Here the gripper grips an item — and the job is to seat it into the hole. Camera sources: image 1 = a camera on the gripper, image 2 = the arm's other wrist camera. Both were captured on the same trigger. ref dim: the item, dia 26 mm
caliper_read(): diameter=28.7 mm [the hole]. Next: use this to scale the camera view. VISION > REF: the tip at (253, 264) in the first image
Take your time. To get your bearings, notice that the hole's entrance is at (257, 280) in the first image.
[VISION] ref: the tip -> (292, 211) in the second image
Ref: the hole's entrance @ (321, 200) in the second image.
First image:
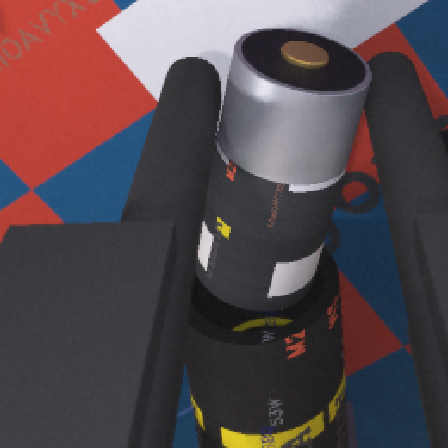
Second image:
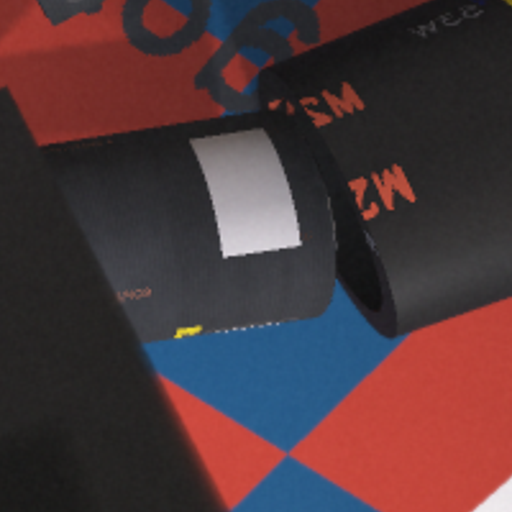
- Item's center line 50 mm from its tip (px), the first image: (304, 57)
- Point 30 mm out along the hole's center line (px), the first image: (244, 158)
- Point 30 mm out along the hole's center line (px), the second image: (89, 289)
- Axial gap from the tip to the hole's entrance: 3.5 mm
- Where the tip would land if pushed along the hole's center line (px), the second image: (320, 201)
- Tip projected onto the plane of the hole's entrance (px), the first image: (255, 277)
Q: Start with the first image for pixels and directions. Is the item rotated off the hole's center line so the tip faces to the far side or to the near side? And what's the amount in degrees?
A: Far side, 5°
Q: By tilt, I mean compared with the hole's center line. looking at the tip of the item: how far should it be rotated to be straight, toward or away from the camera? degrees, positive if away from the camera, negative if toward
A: -5°
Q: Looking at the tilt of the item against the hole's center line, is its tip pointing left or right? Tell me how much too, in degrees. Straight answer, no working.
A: Left, 15°
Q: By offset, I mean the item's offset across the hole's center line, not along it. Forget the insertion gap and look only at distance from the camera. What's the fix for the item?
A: Move it toward the camera.
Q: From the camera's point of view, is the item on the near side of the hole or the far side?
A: The far side.
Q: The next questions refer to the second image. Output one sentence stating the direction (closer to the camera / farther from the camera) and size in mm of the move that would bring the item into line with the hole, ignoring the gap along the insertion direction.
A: Move it 1.0 mm closer to the camera.
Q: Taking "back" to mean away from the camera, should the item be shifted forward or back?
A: forward
